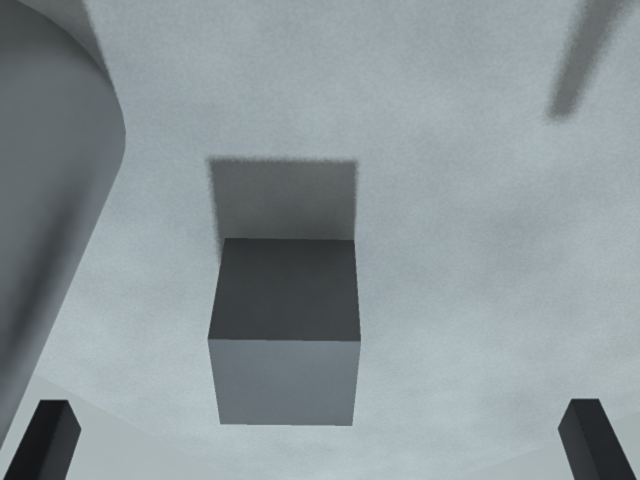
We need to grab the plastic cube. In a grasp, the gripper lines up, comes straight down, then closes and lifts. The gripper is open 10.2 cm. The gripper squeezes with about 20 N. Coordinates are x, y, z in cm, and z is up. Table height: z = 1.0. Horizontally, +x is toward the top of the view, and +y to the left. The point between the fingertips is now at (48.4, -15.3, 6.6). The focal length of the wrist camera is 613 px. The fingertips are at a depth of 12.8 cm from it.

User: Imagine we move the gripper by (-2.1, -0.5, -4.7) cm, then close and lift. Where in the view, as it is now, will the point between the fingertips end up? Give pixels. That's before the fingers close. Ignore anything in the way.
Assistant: (338, 312)

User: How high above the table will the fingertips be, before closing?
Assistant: 0.9 cm

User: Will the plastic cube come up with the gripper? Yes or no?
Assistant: Yes

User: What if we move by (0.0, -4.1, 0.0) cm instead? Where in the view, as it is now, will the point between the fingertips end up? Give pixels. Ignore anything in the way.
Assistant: (516, 414)

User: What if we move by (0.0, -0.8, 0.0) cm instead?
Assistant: (358, 414)

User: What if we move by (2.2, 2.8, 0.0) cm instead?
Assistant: (170, 346)

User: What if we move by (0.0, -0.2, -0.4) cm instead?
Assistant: (329, 399)

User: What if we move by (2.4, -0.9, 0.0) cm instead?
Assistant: (368, 340)
